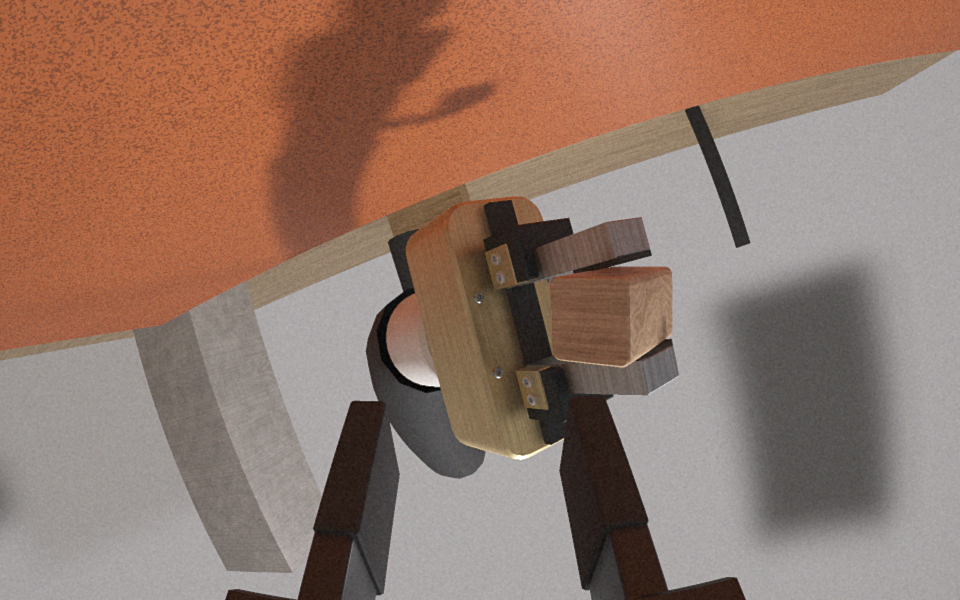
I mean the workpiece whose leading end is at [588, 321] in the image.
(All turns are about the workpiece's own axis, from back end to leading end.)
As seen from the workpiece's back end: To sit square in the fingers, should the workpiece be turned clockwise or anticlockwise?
Clockwise

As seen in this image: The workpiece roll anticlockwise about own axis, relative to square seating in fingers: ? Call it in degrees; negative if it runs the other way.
-13
